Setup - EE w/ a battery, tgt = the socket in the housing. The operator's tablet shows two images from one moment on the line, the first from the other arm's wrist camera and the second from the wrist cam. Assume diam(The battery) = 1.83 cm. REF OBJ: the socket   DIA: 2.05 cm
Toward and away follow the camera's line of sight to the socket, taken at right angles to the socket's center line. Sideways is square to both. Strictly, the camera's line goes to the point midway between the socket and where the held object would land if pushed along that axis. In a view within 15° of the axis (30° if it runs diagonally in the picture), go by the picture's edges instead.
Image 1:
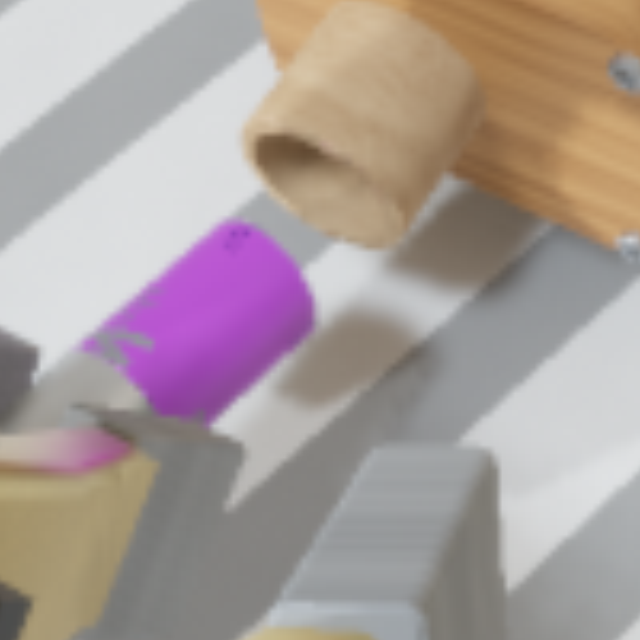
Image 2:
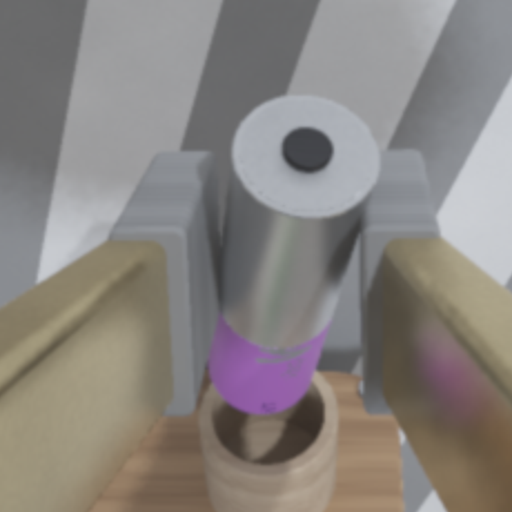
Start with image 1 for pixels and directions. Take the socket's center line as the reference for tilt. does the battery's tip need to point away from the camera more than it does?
no
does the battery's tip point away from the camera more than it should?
yes
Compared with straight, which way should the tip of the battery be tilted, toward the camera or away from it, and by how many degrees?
Toward the camera, 8°
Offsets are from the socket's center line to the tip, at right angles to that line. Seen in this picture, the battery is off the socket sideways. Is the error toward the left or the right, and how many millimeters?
Toward the right, 1.2 mm
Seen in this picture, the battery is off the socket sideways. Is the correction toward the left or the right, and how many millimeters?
Toward the left, 1.2 mm
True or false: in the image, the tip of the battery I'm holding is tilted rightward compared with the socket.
True
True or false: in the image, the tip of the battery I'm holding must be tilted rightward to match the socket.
False
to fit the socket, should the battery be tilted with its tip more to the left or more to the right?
left
